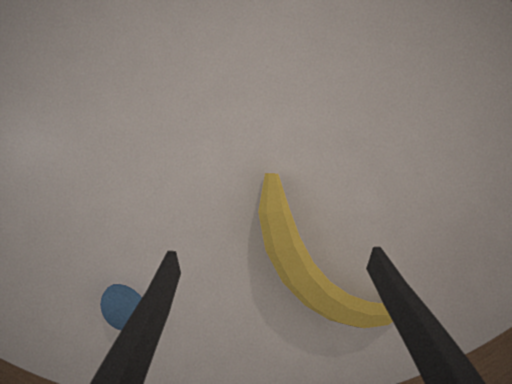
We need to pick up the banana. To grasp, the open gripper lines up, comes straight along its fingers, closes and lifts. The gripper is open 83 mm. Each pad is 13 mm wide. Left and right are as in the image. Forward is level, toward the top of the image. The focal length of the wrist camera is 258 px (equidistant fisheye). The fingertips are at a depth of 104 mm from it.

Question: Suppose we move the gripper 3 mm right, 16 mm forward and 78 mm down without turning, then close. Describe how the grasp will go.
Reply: It's held firmly, and lifts cleanly.

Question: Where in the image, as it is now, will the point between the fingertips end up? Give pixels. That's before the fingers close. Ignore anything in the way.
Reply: (271, 199)

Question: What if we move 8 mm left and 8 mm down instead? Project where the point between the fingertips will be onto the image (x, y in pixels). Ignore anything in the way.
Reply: (256, 258)

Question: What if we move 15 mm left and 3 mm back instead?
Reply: (240, 270)

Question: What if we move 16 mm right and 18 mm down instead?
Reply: (306, 249)

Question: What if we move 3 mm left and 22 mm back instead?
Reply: (269, 308)
